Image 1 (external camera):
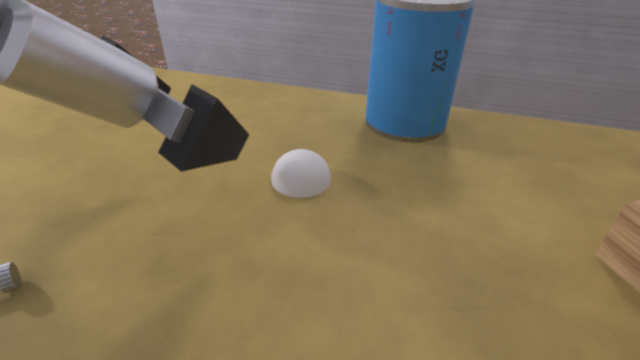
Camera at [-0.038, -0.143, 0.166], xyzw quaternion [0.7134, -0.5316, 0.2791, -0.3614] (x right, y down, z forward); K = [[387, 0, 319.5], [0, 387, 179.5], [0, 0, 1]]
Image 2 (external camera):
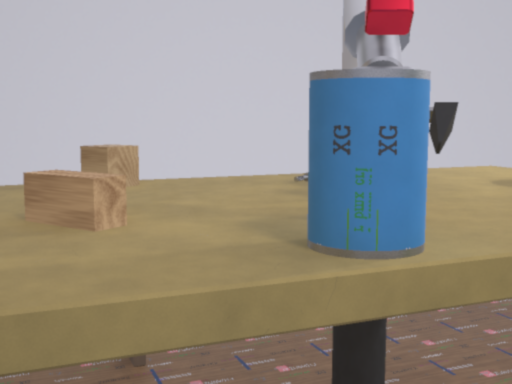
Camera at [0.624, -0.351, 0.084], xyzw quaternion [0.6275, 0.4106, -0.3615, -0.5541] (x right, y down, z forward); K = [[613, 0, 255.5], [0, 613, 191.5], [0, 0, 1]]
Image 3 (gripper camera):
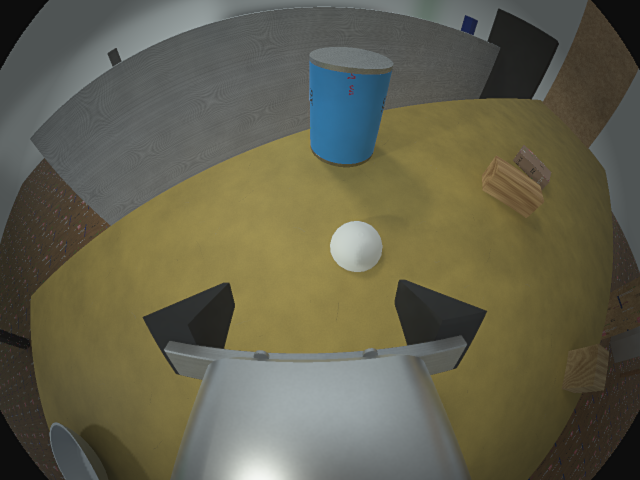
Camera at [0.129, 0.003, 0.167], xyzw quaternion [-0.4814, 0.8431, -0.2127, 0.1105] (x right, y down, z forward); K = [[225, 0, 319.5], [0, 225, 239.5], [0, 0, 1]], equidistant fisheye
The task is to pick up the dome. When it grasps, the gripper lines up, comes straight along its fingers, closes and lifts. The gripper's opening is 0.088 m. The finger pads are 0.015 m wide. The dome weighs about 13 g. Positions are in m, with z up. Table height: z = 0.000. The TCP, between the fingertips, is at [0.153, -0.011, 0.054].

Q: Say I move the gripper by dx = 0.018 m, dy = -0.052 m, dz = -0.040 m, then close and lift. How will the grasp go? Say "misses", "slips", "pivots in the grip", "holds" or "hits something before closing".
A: slips
